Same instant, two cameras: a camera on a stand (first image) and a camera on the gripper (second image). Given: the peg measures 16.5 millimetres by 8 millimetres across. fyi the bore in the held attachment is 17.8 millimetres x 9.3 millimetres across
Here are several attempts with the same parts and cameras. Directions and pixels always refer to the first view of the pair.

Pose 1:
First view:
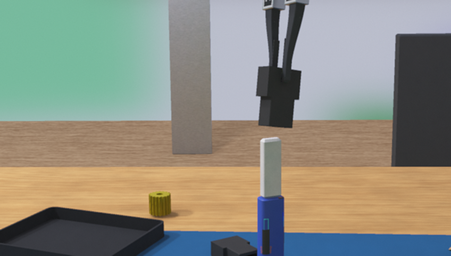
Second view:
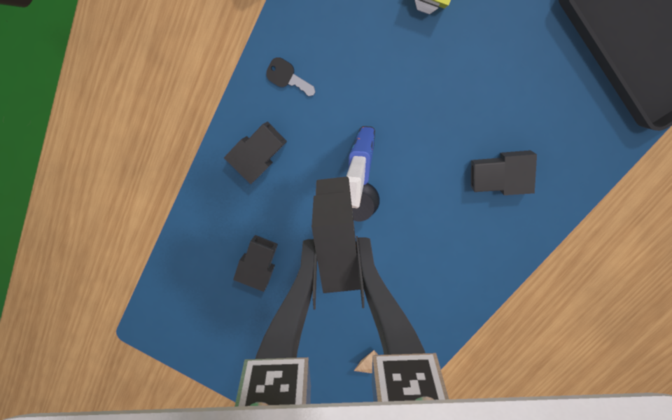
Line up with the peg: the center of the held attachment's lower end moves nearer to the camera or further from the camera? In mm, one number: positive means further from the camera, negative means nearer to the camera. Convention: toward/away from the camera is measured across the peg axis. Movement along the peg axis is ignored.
6

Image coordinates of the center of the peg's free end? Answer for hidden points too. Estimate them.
[270, 138]

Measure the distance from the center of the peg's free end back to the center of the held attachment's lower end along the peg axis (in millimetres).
11 mm

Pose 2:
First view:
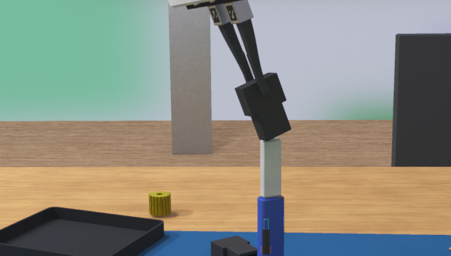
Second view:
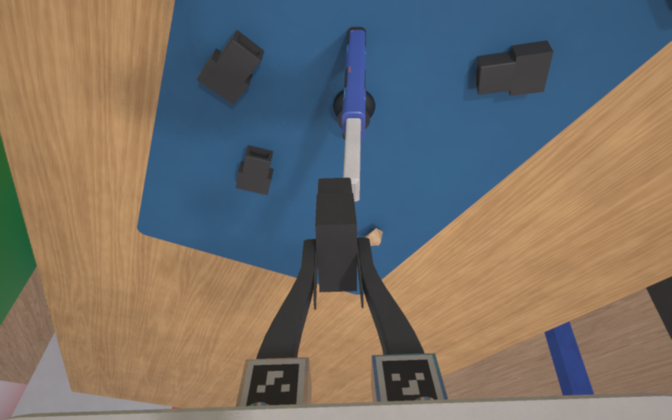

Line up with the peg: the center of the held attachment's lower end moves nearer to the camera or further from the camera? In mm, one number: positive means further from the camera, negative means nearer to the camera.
7

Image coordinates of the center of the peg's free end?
[270, 138]

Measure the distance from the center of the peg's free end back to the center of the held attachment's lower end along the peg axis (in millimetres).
5 mm

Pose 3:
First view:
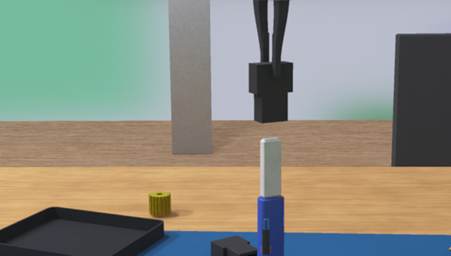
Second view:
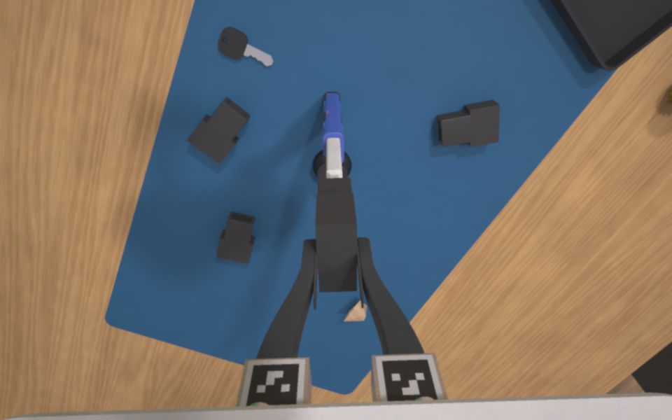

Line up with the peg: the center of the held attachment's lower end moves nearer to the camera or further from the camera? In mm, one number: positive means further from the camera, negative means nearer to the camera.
0

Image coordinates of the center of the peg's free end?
[270, 138]

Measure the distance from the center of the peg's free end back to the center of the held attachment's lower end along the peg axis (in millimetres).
14 mm

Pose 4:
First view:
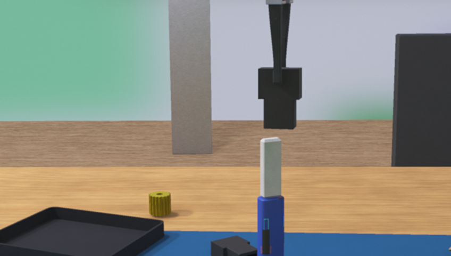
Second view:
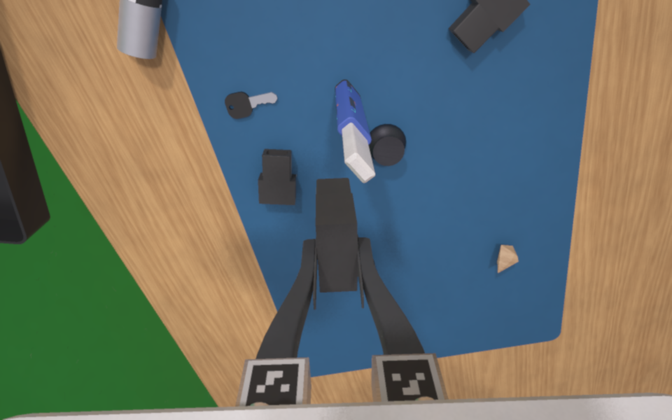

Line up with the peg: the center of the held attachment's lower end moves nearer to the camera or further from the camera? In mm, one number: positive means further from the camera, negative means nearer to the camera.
15

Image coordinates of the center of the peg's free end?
[270, 138]

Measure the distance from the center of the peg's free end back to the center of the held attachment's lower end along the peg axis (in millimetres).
12 mm

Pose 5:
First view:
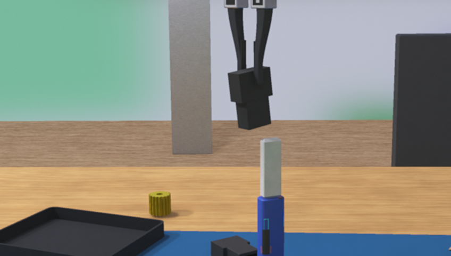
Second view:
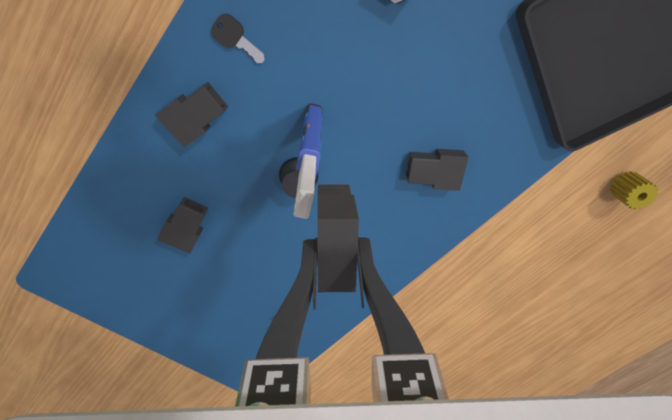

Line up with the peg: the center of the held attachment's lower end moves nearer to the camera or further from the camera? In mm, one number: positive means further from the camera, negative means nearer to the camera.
-9

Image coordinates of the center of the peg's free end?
[270, 138]

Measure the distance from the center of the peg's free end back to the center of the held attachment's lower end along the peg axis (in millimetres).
9 mm

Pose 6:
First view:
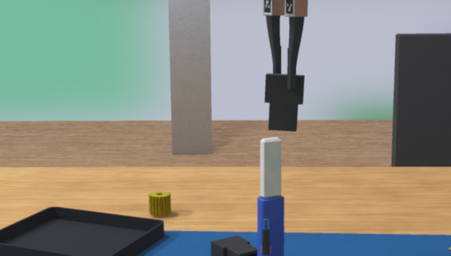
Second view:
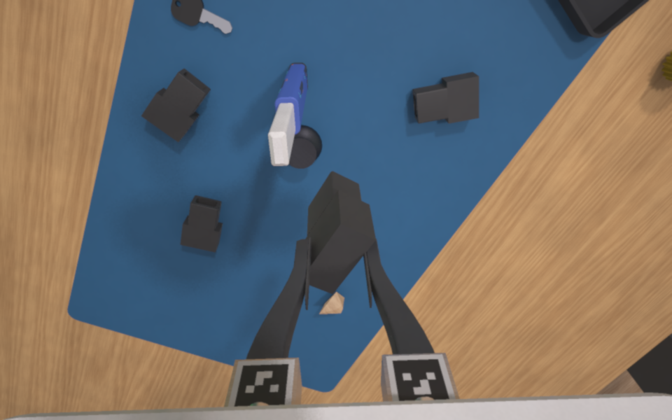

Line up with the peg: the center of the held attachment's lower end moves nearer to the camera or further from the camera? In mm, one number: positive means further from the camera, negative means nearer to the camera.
-32

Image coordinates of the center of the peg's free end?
[270, 138]

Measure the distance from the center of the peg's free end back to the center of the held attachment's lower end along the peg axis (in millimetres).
1 mm
